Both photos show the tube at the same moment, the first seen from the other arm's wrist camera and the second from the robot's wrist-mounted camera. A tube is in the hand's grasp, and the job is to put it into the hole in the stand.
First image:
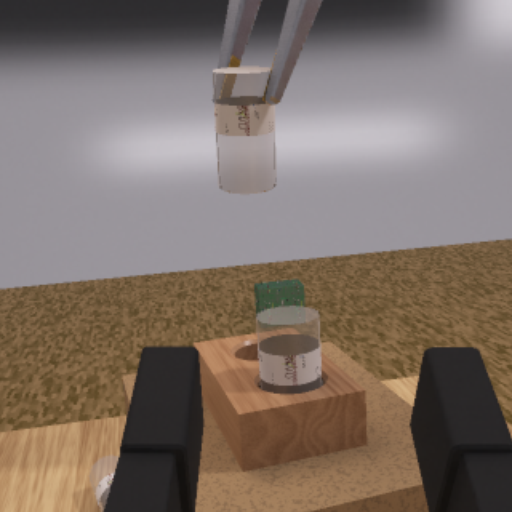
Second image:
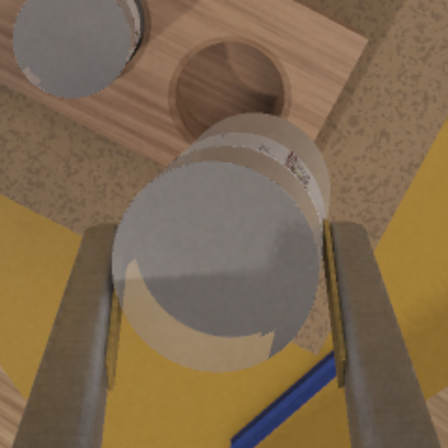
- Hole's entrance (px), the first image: (263, 349)
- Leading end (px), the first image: (247, 186)
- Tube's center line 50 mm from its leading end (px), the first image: (243, 79)
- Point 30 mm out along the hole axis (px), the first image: (259, 292)
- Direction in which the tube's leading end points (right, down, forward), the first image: [0.02, 0.92, 0.39]
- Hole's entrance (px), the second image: (229, 97)
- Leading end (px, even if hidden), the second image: (255, 186)
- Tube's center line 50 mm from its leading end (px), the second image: (218, 257)
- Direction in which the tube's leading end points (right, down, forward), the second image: [0.11, 0.03, 0.99]
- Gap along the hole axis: 82 mm
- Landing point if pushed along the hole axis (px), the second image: (246, 98)
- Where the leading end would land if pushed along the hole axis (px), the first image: (257, 347)

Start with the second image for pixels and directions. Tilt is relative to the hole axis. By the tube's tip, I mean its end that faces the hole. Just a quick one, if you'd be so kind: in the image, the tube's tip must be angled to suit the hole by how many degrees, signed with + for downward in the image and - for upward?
-5.2°

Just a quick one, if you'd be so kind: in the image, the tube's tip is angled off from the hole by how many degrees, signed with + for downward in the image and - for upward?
+5.2°

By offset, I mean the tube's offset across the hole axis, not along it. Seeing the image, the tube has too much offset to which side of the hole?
The right

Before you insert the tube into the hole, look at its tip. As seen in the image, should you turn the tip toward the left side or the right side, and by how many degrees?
The left side, 7.7 degrees

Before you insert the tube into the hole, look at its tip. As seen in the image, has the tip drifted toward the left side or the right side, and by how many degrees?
The right side, 7.7 degrees
